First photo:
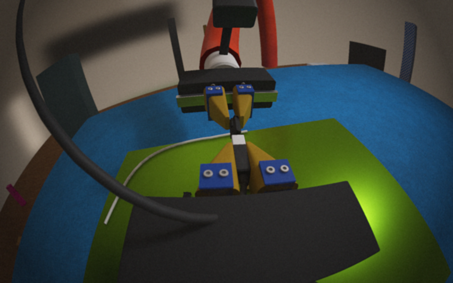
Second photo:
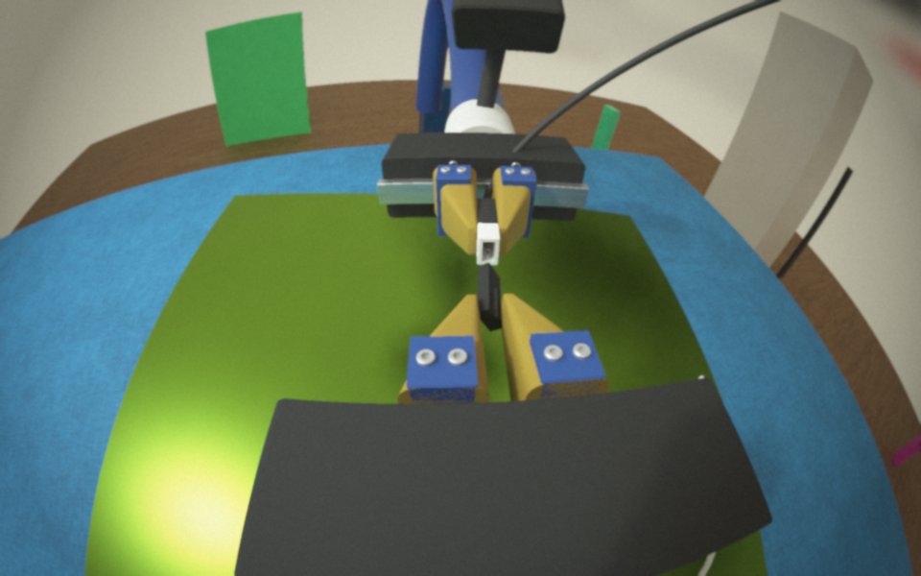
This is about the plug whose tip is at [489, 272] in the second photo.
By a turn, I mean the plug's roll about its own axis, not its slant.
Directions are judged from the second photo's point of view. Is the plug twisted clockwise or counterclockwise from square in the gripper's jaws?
Counterclockwise
